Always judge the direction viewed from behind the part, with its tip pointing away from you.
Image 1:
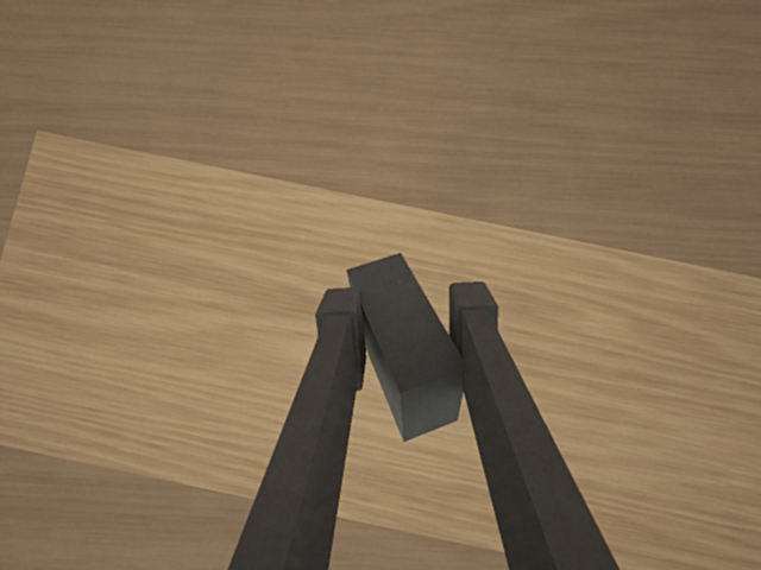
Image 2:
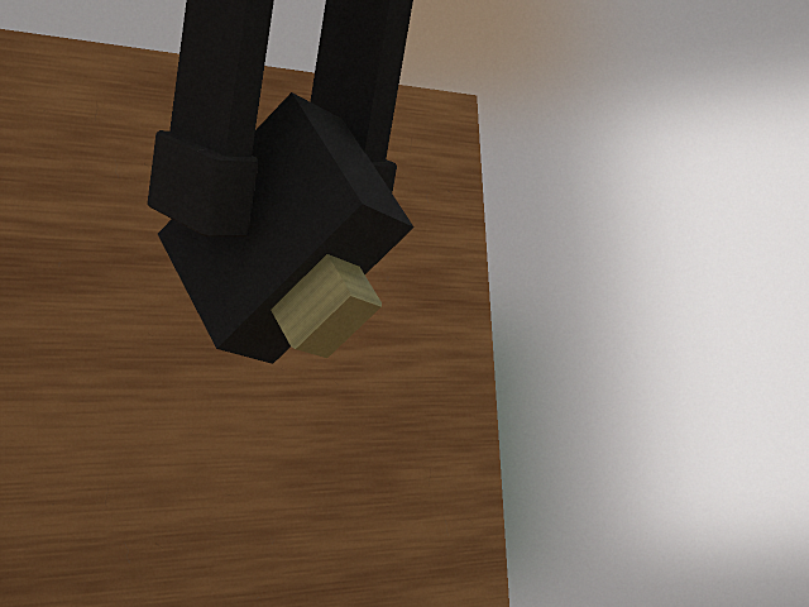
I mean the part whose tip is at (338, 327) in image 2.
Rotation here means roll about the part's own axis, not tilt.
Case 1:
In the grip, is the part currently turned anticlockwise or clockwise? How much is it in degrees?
Anticlockwise, 20.5°
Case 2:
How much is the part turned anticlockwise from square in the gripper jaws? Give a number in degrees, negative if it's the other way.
20.5
